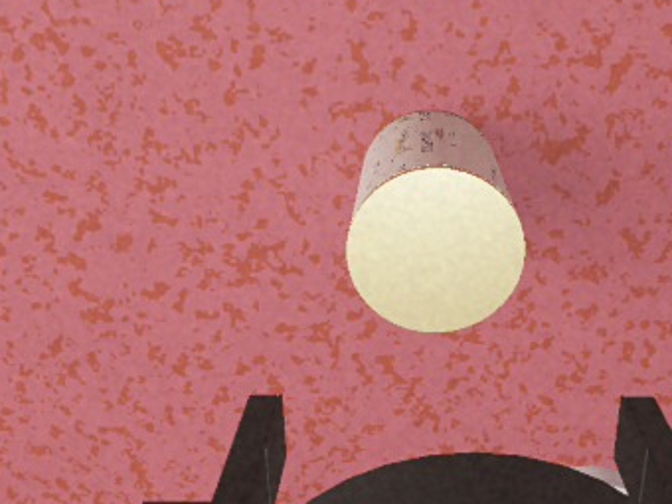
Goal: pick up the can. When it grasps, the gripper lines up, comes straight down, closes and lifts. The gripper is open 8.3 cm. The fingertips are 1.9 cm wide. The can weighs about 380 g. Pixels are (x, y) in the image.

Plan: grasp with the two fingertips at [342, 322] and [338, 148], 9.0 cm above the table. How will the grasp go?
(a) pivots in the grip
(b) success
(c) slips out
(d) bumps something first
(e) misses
c
